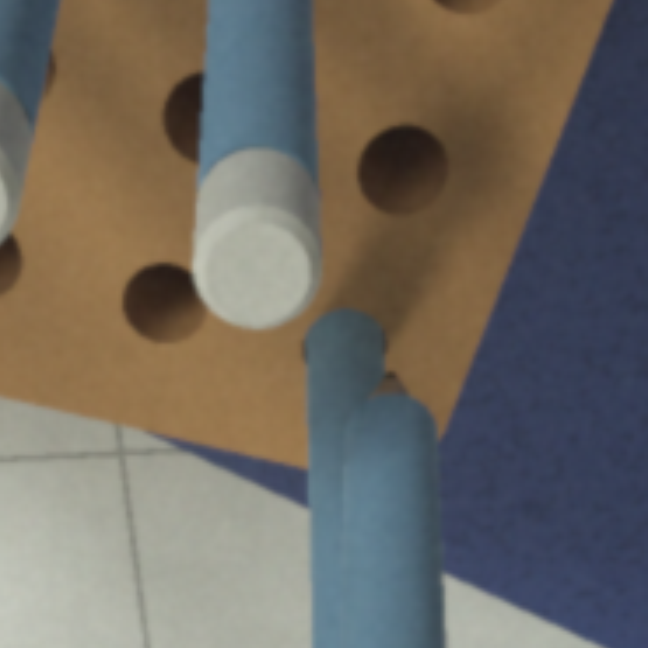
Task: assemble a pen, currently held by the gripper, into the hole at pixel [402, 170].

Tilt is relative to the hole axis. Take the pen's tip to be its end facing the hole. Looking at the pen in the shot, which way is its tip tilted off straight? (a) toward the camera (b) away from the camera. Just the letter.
b
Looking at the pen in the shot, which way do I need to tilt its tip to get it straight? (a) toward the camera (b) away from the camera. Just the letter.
a
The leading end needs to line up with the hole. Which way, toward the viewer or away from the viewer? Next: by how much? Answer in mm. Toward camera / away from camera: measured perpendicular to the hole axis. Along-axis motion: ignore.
toward, 11 mm
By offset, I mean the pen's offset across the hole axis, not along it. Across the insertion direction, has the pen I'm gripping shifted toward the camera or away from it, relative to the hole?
It has shifted away from the camera.
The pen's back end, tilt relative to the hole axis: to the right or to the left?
left
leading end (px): (390, 374)
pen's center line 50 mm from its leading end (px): (392, 621)
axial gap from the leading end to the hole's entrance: 30 mm
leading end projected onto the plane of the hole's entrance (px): (381, 253)
